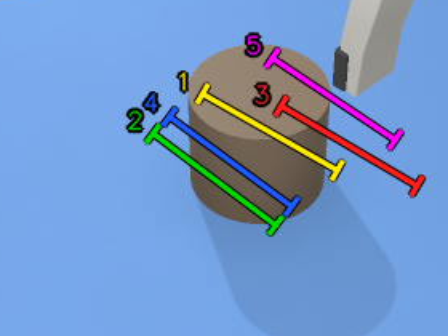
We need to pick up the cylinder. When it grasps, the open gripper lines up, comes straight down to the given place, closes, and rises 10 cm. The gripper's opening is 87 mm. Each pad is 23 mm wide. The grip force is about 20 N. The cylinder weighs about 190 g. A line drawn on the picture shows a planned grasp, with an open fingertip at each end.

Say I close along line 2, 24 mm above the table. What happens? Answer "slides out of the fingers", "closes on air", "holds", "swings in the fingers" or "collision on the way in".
slides out of the fingers
